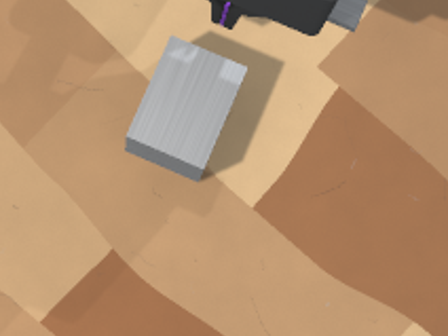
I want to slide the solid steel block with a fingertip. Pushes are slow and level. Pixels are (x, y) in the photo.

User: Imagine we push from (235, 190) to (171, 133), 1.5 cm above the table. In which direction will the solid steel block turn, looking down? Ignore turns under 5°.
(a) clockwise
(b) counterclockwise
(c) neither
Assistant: a
